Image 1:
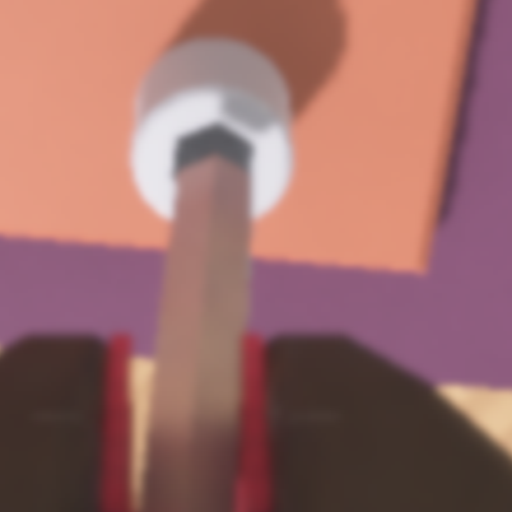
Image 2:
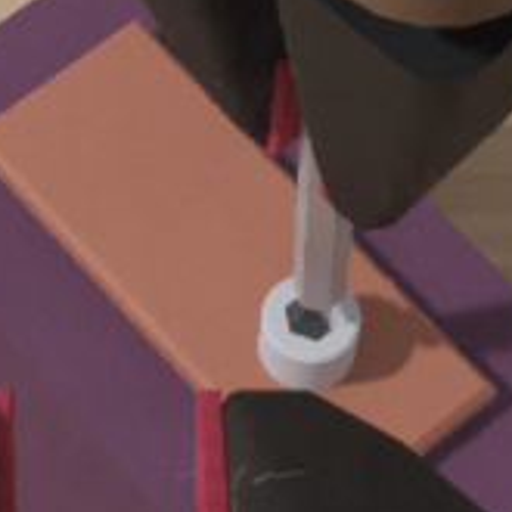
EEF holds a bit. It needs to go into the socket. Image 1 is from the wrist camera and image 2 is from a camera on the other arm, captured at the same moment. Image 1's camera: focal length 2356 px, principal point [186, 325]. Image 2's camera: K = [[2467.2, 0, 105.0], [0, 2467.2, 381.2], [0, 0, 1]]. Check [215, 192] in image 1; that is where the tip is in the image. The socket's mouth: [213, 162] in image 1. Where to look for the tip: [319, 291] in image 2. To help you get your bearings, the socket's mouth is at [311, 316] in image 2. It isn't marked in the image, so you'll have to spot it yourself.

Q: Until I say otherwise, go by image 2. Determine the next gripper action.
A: Tilt the bit's tail end 2° right, pivoting on its tip. Roll it 6° clockwise, as seen from its tail end. Then guide it straight in.
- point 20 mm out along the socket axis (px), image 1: [216, 319]
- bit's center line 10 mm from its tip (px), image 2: [322, 244]
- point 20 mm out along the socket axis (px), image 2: [325, 229]
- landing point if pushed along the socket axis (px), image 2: [316, 313]
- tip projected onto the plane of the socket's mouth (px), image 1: [214, 154]

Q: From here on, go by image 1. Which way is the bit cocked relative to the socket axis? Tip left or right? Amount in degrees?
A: right, 3°

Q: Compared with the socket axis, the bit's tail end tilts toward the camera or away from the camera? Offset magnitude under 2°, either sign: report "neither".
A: neither
